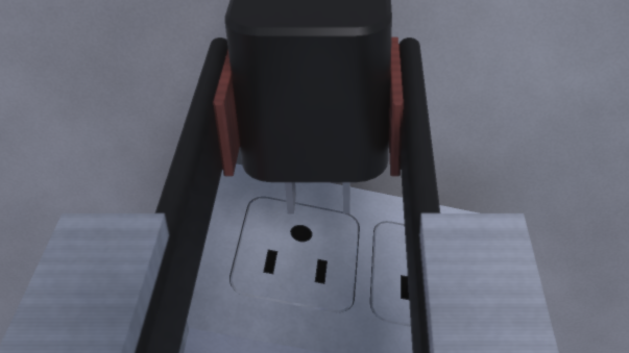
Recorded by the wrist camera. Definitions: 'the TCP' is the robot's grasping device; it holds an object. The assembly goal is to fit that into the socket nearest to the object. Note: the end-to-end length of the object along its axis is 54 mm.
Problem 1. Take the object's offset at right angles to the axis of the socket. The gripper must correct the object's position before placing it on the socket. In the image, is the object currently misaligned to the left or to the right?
To the right
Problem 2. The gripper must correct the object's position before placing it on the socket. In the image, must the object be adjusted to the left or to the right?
To the left
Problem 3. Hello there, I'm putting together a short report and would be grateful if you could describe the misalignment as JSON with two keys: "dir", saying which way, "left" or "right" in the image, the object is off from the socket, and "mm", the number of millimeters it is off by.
{"dir": "right", "mm": 1}
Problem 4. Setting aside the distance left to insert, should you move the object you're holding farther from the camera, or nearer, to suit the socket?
Nearer
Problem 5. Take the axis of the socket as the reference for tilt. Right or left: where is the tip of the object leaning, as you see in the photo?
right
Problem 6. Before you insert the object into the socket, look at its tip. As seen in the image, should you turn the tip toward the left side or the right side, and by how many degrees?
The left side, 13 degrees
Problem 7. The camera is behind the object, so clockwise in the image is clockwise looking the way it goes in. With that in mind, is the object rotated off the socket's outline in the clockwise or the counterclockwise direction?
It's rotated off in the counterclockwise direction.
